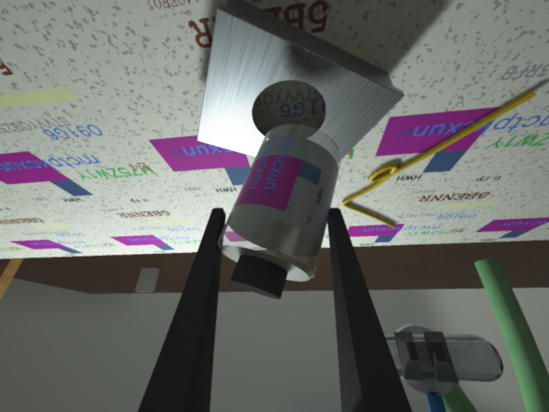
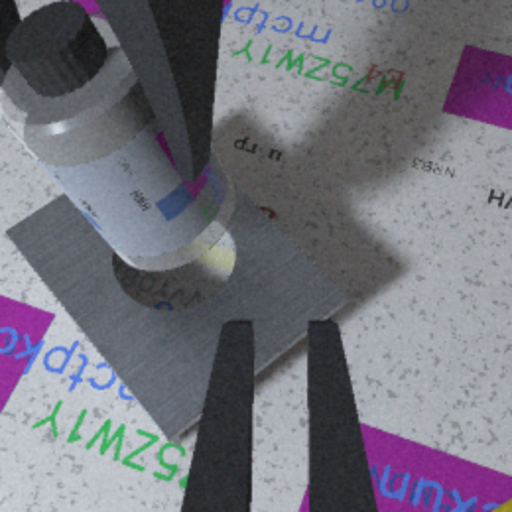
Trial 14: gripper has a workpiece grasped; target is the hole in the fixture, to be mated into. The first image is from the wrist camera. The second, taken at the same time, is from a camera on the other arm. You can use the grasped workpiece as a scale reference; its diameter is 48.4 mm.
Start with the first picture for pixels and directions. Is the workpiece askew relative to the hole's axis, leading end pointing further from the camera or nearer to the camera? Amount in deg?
1 degree nearer
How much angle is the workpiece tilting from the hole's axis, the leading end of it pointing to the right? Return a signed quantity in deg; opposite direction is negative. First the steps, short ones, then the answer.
Leading end at [301, 153]
50 mm back along its center line: [276, 226]
If it were straight, that would be at [306, 228]
The difference has a component of 29.5 px to the left
At about 1.97 px/mm, that's 29.5 / 1.97 = 15.0 mm
Its rear end leans asin(15.0 / 50) = 17° that way, so its leading end points to the right
Final answer: 17
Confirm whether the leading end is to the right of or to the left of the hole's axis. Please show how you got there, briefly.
Leading end at [301, 153], hole at [288, 115]
Gap along the axis ≈ 33.2 mm
Pushed straight in, it lands at [298, 116]
Its miss has a component of 10.0 px to the right
Scale that way ≈ 1.48 px/mm
Offset = 10.0 / 1.48 = 6.8 mm
Final answer: Right
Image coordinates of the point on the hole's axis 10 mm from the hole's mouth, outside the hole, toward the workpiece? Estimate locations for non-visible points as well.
[289, 126]
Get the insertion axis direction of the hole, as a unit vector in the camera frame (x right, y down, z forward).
[0.01, -0.87, 0.50]
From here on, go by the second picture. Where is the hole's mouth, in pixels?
[174, 255]
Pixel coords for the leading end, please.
[175, 217]
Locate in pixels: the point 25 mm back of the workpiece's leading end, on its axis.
[143, 172]
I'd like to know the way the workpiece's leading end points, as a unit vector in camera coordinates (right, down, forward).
[0.30, 0.49, 0.82]
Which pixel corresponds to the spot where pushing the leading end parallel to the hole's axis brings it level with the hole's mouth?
[187, 262]
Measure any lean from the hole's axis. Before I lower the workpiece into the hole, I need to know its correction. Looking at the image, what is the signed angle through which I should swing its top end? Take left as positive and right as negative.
-14°
